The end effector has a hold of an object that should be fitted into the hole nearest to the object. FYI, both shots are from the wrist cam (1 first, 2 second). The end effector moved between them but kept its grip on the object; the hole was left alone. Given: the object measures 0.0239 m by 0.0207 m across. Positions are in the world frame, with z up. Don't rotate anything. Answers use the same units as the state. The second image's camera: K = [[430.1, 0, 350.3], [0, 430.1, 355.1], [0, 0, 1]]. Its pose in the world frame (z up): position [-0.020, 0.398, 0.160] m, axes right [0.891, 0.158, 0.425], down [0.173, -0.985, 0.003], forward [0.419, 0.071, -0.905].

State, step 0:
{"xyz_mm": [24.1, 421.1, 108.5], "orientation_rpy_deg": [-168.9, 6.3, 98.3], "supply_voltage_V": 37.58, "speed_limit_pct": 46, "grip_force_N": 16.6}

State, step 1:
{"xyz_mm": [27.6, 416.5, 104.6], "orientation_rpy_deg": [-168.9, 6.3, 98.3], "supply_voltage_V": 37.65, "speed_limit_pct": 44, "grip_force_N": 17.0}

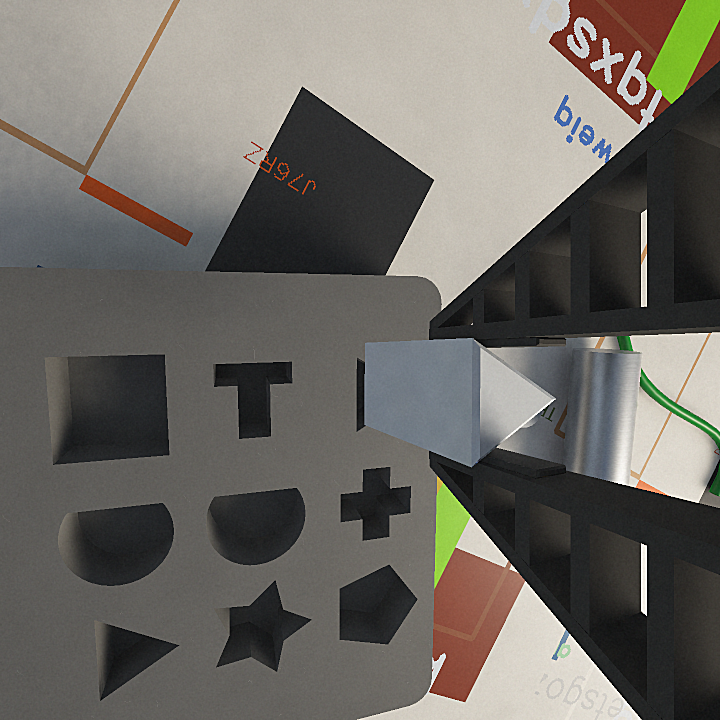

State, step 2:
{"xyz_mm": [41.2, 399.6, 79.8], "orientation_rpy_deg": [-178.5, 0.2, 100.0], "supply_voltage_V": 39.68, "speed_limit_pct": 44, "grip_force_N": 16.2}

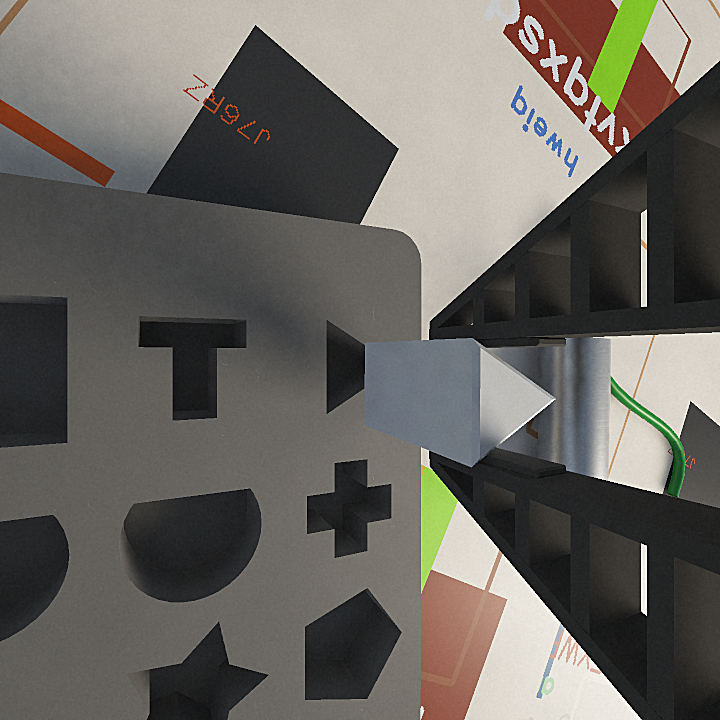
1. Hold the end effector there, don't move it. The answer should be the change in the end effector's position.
[0.0, 0.0, 0.0]
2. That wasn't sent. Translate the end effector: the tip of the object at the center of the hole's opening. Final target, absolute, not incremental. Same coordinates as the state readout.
[34.7, 403.2, 68.9]
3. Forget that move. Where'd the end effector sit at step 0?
[24.1, 421.1, 108.5]
